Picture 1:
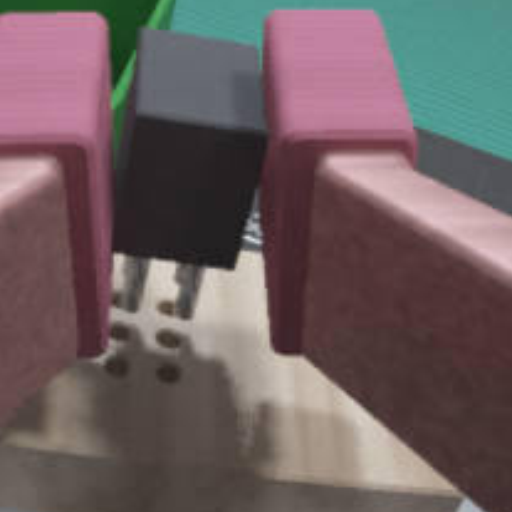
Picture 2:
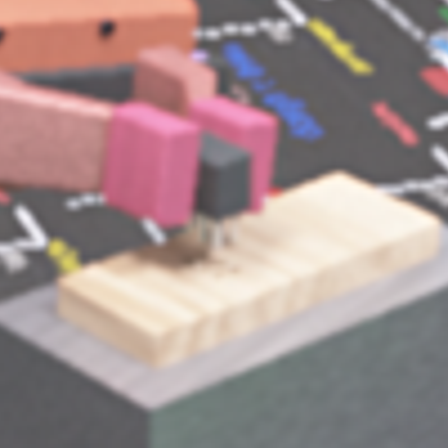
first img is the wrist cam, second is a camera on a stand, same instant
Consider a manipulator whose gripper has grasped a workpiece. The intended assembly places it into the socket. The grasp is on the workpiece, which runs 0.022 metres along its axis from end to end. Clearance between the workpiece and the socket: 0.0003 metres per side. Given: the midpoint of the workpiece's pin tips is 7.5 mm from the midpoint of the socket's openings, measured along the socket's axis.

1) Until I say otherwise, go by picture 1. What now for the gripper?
It's lined up and straight, so slide it straight in.
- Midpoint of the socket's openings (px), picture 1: [144, 334]
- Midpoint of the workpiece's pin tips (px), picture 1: [157, 276]
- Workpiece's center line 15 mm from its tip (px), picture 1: [186, 145]
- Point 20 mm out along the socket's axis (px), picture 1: [180, 168]
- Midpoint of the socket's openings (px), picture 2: [210, 265]
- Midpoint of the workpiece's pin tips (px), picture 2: [210, 236]
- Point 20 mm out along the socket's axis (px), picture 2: [211, 186]
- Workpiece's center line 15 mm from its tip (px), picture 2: [211, 176]
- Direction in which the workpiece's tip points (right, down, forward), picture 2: [-0.03, 0.86, 0.50]
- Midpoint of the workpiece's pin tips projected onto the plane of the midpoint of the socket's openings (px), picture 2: [210, 265]
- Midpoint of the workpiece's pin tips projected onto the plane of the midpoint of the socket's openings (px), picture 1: [144, 334]
